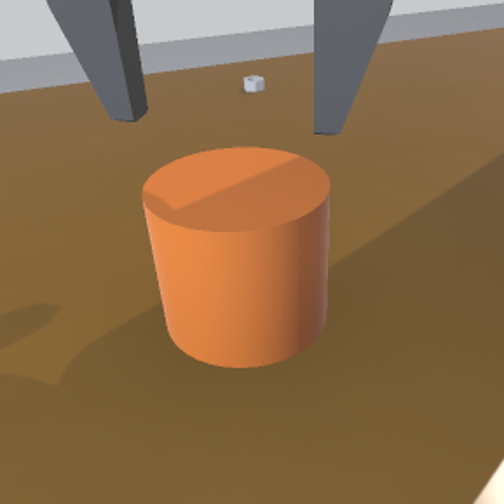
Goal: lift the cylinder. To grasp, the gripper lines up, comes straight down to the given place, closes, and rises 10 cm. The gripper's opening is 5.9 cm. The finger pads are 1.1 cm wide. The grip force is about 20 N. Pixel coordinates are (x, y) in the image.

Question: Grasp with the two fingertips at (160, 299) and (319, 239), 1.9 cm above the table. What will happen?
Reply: It's held firmly, and lifts cleanly.
